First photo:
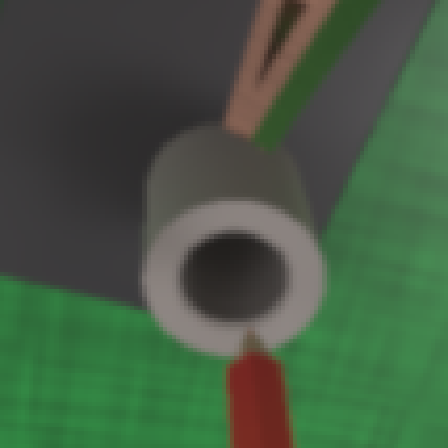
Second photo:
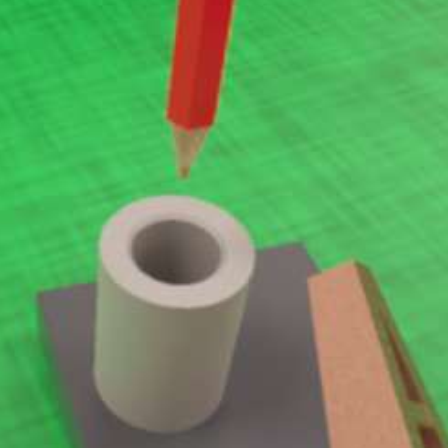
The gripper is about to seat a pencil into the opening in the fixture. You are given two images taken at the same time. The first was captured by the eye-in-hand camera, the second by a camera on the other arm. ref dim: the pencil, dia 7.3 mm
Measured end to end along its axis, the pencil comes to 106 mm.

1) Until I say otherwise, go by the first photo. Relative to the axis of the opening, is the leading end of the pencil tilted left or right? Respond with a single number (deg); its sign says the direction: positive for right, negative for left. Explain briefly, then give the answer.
Leading end at [249, 330]
20 mm back along its center line: [259, 414]
If it were straight, that would be at [259, 414]
The difference has a component of 0.0 px right
At about 9.21 px/mm, that's 0.0 / 9.21 = 0.0 mm
Its back end leans asin(0.0 / 20) = 0° that way
Final answer: 0

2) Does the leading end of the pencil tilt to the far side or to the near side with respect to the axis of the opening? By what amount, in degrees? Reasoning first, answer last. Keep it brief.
Leading end at [249, 330]
20 mm back along its center line: [259, 414]
If it were straight, that would be at [259, 414]
The difference has a component of 0.0 px to the far side
At about 7.51 px/mm, that's 0.0 / 7.51 = 0.0 mm
Its back end leans asin(0.0 / 20) = 0° that way
Final answer: 0°

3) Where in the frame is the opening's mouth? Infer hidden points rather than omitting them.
[234, 280]

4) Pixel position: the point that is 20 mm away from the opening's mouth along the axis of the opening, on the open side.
[241, 349]

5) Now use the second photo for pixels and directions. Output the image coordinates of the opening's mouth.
[176, 248]

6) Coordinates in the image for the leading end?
[183, 178]

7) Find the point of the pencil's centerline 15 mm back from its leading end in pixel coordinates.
[194, 94]

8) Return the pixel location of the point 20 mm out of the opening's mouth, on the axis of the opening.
[189, 152]

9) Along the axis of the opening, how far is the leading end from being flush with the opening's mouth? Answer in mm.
16.0 mm

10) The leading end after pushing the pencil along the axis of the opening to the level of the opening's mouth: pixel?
[172, 253]

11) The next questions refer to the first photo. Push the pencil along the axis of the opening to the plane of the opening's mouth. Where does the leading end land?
[243, 276]

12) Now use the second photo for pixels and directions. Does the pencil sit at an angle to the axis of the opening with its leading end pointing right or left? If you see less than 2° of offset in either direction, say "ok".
ok

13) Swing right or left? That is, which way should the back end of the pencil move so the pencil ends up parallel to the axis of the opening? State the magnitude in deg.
0°
